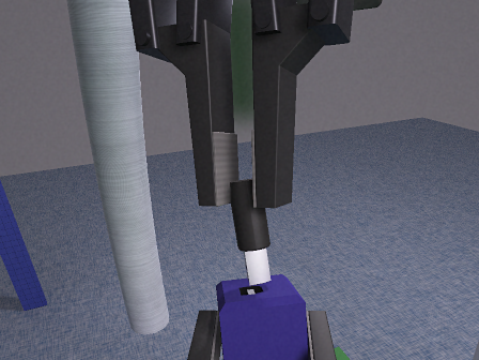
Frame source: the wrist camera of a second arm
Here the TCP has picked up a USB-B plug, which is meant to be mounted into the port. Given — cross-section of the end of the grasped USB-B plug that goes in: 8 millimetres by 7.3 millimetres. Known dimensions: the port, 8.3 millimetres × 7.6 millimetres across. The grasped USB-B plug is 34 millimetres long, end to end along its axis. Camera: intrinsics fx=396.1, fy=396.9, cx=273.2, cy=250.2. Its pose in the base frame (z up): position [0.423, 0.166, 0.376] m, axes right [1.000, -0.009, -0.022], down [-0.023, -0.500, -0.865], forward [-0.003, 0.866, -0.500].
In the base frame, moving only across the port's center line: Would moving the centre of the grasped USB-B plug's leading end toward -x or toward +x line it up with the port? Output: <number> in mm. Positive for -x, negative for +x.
2.9

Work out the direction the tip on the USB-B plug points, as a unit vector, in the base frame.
[0.11, -0.29, -0.95]

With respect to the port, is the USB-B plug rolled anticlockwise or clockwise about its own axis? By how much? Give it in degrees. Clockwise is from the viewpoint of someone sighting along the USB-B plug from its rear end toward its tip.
1° clockwise

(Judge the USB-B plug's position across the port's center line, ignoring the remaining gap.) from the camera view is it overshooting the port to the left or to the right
to the right

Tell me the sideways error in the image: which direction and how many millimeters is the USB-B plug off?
Right, 3.0 mm

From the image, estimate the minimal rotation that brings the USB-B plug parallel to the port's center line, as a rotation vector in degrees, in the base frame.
[0, 4, -1]

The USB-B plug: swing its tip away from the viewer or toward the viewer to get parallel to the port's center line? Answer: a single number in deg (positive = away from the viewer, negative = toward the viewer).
1

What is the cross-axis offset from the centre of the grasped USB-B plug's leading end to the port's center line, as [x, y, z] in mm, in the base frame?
[-2.9, -2.4, 0.6]

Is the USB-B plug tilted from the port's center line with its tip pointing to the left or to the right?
right

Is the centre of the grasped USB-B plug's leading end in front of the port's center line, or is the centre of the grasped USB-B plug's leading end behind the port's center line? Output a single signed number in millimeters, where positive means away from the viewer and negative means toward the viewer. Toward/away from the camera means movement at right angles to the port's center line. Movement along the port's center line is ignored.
2.3
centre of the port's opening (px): (251, 290)
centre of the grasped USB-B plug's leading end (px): (259, 280)
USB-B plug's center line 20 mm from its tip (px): (250, 223)
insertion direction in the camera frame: [0.06, 0.97, 0.23]
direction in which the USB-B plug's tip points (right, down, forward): [0.14, 0.97, 0.22]
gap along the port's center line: 2.3 mm
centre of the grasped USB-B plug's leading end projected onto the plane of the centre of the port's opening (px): (259, 287)
